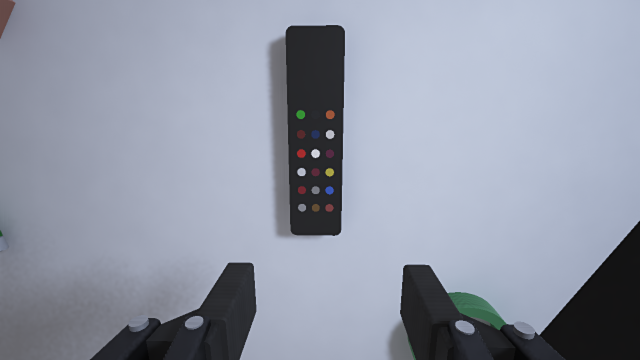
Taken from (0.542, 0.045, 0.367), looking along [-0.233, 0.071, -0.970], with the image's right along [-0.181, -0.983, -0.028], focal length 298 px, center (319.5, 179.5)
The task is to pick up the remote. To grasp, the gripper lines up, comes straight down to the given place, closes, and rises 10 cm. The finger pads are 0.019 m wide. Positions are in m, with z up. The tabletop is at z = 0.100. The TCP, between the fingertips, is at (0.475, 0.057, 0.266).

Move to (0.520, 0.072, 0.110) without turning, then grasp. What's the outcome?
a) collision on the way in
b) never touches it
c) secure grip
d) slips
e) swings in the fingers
a
